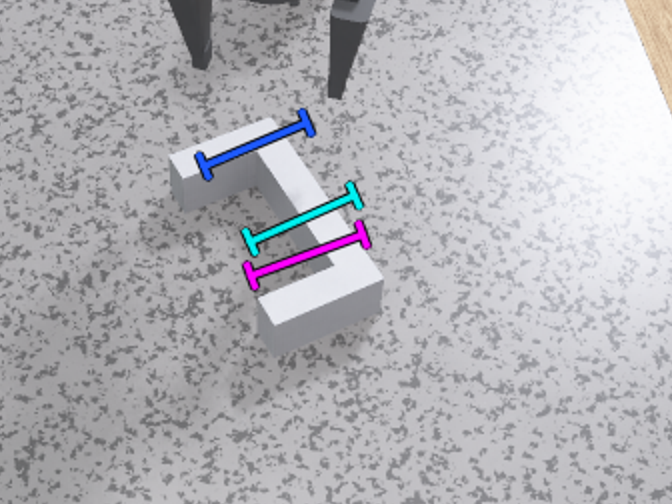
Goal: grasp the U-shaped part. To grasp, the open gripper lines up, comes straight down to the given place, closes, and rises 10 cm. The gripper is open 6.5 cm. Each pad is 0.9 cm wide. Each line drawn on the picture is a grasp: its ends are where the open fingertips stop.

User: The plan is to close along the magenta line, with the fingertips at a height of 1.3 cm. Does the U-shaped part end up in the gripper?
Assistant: Yes.
